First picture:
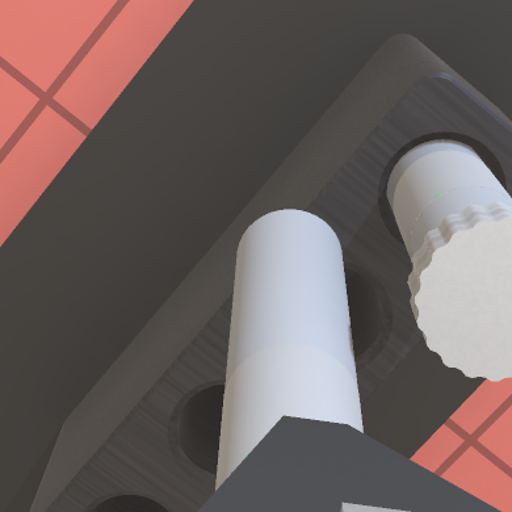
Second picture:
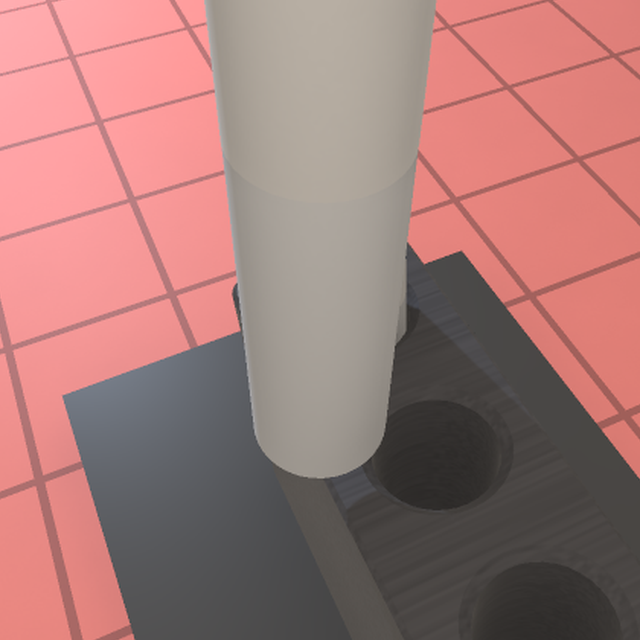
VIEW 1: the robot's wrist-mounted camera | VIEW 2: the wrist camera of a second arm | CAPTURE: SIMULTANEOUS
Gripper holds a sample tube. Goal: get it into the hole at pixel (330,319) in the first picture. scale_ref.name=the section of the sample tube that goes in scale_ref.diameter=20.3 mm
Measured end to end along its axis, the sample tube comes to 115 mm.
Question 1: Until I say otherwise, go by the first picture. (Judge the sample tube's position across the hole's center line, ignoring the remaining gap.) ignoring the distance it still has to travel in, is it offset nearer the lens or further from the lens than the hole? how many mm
nearer the lens, 17.0 mm
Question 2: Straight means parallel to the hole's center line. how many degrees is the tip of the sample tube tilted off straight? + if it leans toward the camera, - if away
+6°
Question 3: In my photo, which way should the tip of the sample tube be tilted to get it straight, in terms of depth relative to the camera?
Away from the camera
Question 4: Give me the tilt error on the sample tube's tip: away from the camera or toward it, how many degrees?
Toward the camera, 6°
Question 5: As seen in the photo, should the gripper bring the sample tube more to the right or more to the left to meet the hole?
It should bring it more to the right.
